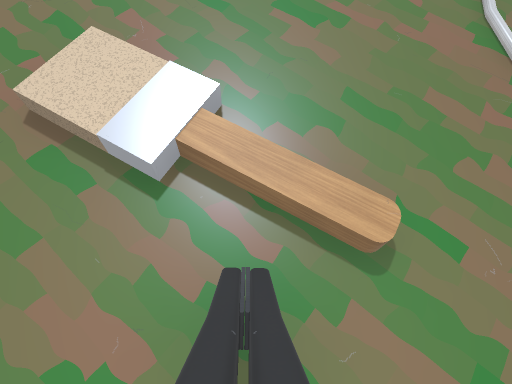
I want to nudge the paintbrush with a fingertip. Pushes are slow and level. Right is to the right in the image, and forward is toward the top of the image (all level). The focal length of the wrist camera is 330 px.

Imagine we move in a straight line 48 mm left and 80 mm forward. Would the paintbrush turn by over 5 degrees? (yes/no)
yes
